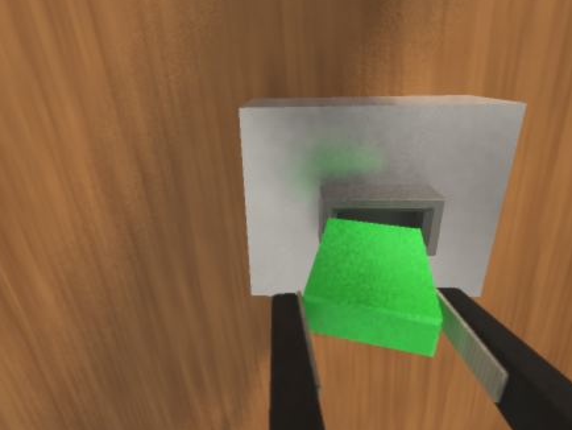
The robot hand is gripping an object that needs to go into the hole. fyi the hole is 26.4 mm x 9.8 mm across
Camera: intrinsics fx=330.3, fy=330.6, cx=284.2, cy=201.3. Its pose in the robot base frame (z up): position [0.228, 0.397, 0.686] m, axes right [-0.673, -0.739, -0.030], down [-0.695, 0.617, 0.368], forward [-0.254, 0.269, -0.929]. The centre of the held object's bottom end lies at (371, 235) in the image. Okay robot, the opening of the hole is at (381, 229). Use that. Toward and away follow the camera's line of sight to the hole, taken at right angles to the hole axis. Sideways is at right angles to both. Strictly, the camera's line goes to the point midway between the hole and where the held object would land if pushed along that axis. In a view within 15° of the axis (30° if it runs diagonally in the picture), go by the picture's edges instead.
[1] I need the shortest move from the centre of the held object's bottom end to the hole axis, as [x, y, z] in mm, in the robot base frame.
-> [-2.6, -3.0, 0.0]

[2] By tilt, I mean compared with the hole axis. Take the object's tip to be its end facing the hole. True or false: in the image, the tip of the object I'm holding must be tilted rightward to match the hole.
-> False

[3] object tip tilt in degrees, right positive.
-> 12

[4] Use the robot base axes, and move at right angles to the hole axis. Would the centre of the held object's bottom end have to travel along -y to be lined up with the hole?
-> yes

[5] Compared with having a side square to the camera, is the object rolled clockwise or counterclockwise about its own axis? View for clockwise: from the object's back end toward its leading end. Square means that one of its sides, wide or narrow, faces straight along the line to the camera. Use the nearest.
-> clockwise

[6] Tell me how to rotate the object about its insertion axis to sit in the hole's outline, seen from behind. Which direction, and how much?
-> Counterclockwise, 2 degrees

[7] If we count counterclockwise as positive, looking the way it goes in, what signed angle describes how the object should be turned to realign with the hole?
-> 2°

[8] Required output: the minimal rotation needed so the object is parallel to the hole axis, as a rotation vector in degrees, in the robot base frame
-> [10, -8, 0]
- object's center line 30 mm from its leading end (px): (368, 300)
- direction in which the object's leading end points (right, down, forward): [0.26, -0.37, 0.89]
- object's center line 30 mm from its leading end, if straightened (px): (401, 302)
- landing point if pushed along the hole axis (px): (368, 229)
